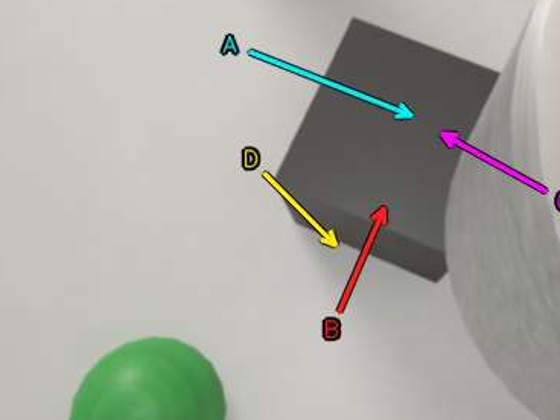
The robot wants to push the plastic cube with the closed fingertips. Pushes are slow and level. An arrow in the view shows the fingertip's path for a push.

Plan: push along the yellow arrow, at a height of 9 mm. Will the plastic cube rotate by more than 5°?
Yes
